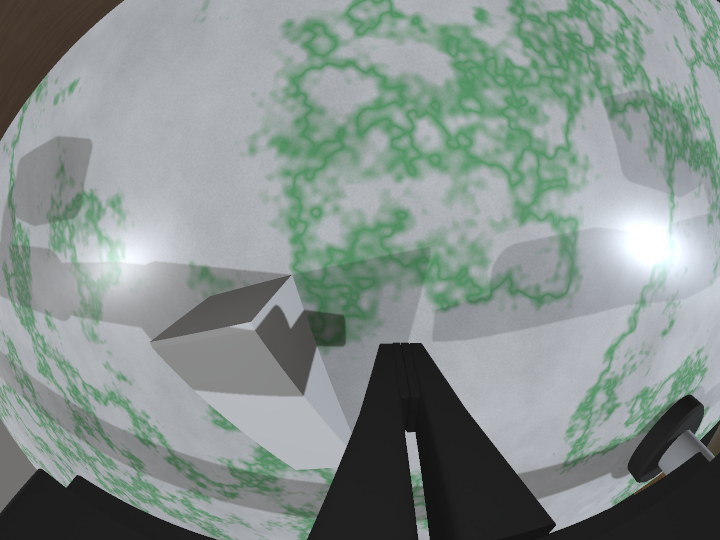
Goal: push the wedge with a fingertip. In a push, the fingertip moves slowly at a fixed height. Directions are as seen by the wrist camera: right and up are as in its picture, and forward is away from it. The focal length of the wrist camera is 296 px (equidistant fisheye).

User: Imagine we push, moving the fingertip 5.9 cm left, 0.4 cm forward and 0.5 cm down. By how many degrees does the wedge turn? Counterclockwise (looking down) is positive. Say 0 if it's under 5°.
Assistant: 32
